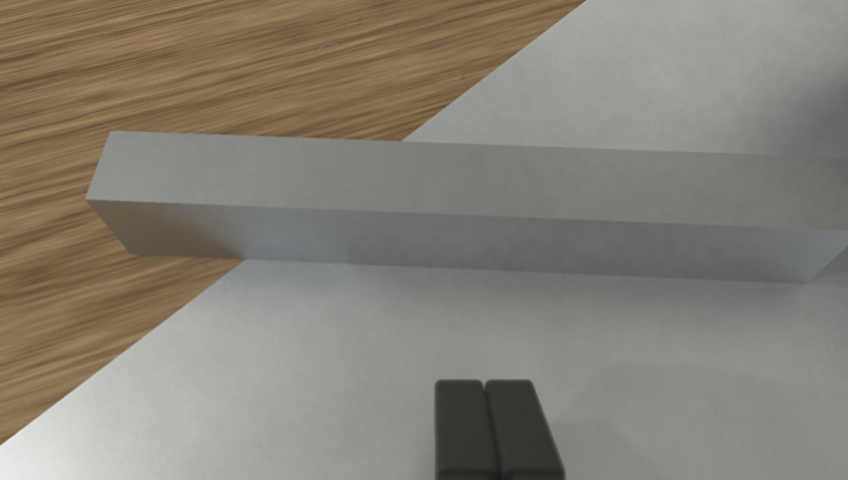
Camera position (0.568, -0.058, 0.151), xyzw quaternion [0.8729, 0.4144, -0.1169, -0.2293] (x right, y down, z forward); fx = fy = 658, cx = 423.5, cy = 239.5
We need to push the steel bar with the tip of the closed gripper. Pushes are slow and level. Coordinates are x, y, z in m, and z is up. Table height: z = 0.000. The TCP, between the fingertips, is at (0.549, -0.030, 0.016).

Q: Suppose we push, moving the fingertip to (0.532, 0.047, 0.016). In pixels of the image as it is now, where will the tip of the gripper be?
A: (669, 181)

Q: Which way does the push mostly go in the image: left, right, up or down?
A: up

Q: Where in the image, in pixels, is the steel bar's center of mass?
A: (464, 208)

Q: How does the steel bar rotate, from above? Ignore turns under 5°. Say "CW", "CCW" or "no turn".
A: CCW

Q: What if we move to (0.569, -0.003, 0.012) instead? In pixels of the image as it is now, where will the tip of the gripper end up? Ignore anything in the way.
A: (641, 428)

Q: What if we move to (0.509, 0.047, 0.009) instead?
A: (593, 141)

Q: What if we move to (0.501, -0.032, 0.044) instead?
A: (318, 208)
